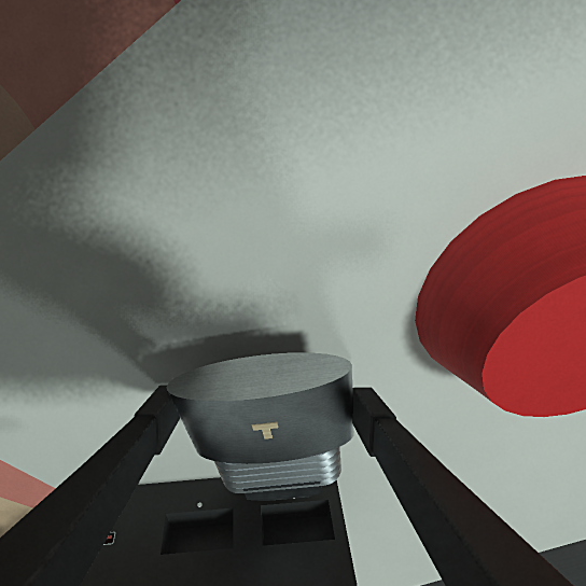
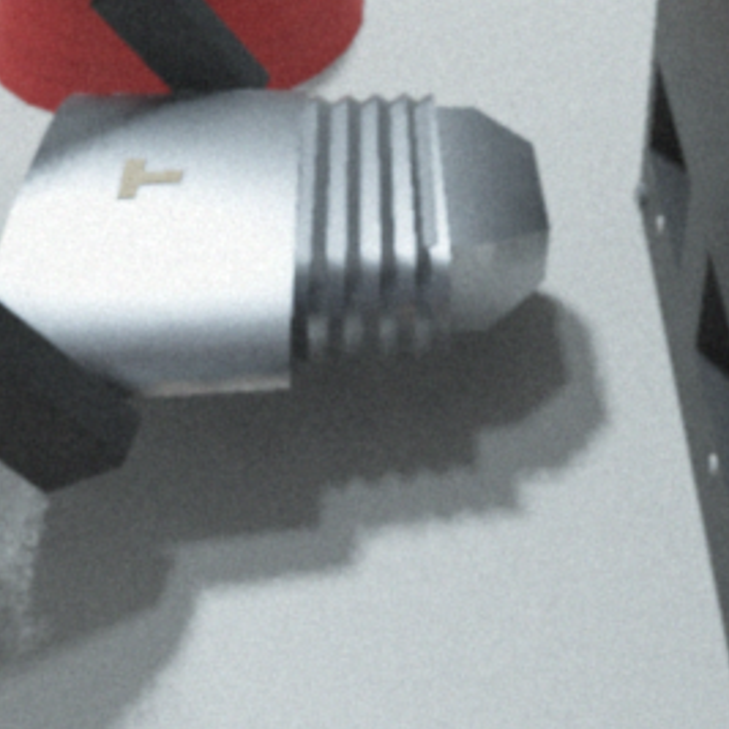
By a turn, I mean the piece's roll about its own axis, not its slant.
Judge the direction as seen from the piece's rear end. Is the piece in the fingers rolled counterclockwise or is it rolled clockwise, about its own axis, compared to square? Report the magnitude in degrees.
1.6 degrees counterclockwise
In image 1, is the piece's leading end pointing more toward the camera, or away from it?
Away
